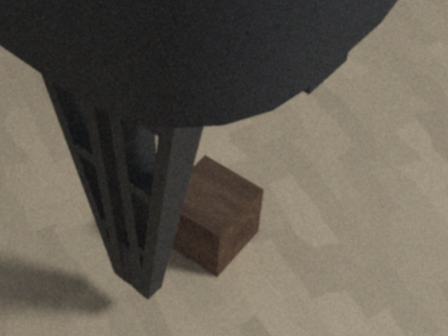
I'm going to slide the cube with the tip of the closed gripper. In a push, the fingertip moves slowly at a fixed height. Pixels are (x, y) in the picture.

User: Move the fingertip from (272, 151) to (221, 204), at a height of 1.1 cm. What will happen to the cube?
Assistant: It slides along with almost no turn.
